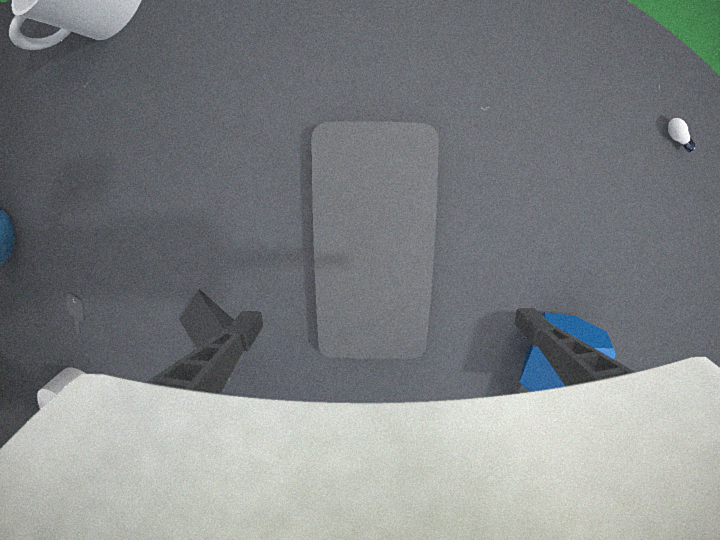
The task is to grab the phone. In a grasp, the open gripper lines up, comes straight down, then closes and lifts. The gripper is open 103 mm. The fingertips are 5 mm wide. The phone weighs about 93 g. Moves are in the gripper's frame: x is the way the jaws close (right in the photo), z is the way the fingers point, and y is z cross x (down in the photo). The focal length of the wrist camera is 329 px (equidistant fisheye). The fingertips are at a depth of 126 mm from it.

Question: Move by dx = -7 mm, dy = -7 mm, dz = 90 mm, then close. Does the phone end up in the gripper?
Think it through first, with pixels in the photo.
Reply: Open fingertips: (293, 248) and (451, 247)
Their height above the table: 5 mm
Way in: clear.
The fingers overlap it by 4 mm from their tips.
Width at the pads: 75 mm
Once gripped, the pads press on it head-on.
Weight: about 93 g
Center of mass: (374, 248), 3 mm horizontally from the middle of where it's gripped
The pads can hold that.
Answer: Yes
